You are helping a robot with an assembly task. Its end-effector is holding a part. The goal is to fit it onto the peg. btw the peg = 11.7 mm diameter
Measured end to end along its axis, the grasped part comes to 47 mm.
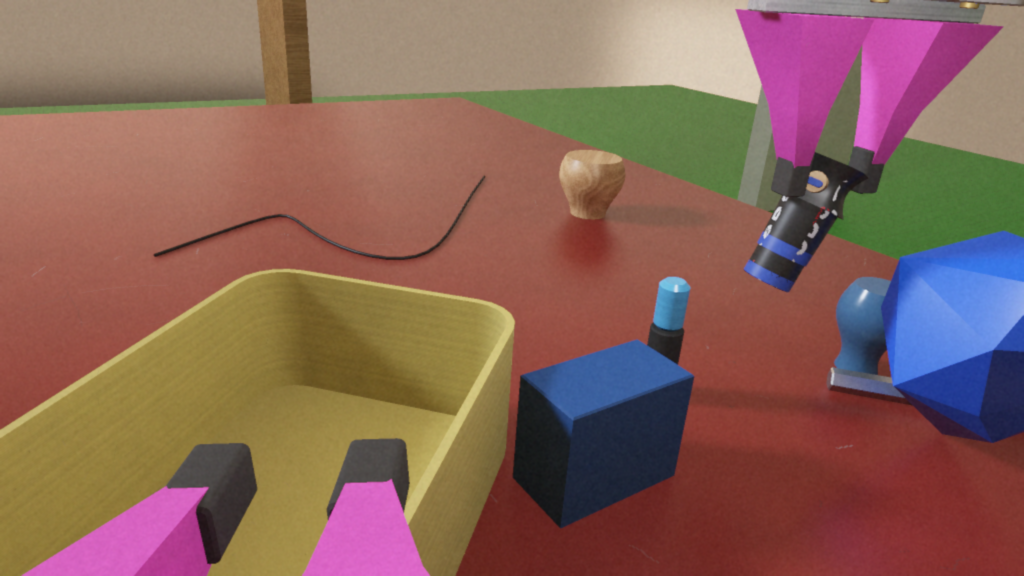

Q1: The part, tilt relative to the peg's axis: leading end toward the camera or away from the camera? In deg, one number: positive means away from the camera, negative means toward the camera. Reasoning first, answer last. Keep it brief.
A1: If it were straight, the part would be seen about 69° from end-on
It's seen about 85° from end-on
Its upper end leans 85 - 69 = 16° away from the camera, so its leading end points toward the camera
Answer: -16

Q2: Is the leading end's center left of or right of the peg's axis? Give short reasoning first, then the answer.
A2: Leading end at (765, 281), peg at (675, 280)
Gap along the axis ≈ 6.2 mm
Pushed straight on, it lands at (762, 296)
Its miss has a component of 87.9 px right
Scale that way ≈ 2.78 px/mm
Offset = 87.9 / 2.78 = 31.6 mm
Answer: Right

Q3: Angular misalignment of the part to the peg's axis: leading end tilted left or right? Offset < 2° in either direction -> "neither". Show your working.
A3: Leading end at (765, 281)
30 mm back along its center line: (809, 206)
If it were straight, that would be at (784, 202)
The difference has a component of 26.8 px right
At about 3.05 px/mm, that's 26.8 / 3.05 = 8.8 mm
Its upper end leans asin(8.8 / 30) = 17° that way, so its leading end points left
Answer: Left
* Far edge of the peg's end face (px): (677, 277)
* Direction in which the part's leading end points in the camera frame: [-0.42, 0.87, 0.25]
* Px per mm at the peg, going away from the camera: 1.0
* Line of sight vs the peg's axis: 67°
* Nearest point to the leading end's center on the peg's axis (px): (678, 266)
